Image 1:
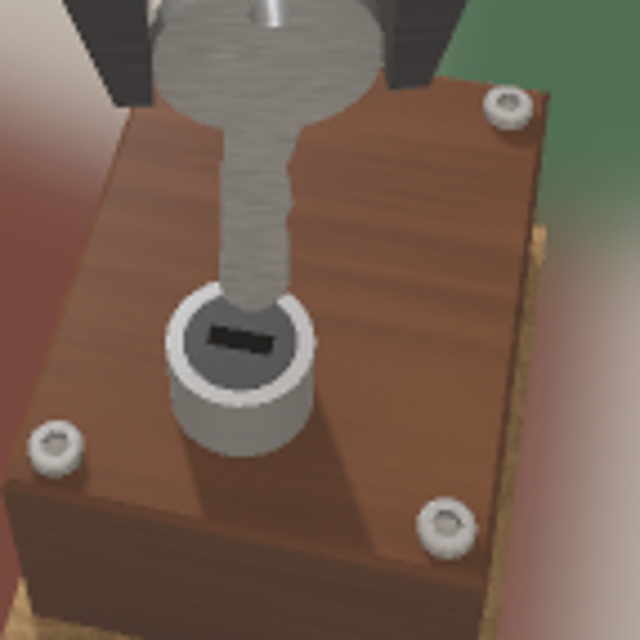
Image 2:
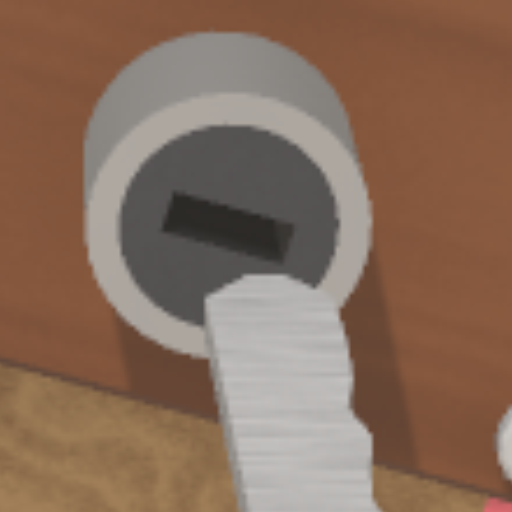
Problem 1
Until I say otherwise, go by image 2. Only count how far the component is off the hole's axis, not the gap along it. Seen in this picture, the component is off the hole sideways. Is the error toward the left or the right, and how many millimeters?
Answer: Toward the right, 1.5 mm

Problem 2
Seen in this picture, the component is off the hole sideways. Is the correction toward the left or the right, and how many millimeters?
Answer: Toward the left, 1.5 mm

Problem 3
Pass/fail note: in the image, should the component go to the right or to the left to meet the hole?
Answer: To the left

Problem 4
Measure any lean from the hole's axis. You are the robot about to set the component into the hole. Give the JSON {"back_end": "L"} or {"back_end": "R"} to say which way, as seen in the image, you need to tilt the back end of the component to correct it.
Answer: {"back_end": "L"}

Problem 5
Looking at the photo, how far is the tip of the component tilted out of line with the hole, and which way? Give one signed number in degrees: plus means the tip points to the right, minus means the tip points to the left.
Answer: -2°

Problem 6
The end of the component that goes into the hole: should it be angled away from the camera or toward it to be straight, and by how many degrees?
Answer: Away from the camera, 2°

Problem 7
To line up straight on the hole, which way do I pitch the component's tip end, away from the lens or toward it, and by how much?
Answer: Away from the lens, 2°

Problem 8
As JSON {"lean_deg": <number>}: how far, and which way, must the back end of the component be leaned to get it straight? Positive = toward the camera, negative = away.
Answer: {"lean_deg": 2}

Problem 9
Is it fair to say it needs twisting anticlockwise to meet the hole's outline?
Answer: No

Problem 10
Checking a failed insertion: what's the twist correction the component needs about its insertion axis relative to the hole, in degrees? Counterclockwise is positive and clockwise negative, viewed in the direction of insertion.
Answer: -16°

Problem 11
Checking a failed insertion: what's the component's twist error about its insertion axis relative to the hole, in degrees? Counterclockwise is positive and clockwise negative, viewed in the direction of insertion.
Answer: 16°

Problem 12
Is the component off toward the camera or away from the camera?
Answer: away from the camera

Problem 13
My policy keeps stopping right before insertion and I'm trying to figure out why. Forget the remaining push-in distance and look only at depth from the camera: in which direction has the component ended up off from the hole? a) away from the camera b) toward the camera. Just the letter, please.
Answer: a

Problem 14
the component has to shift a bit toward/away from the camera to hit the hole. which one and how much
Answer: toward, 0.8 mm
